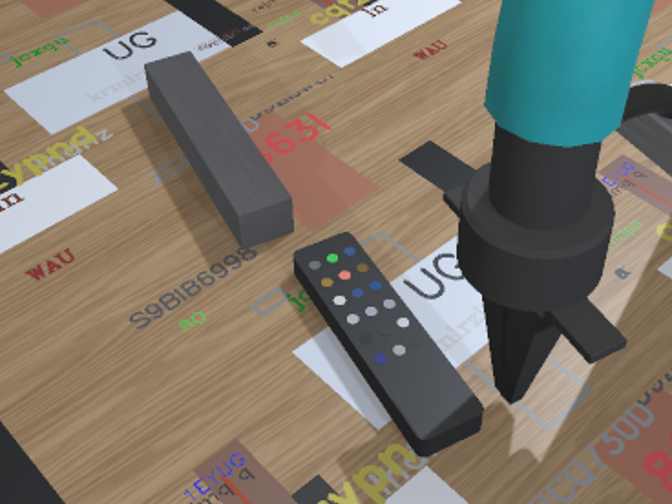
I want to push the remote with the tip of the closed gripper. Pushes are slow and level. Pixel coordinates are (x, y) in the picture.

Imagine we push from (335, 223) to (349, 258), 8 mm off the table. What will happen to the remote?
It slides along with almost no turn.
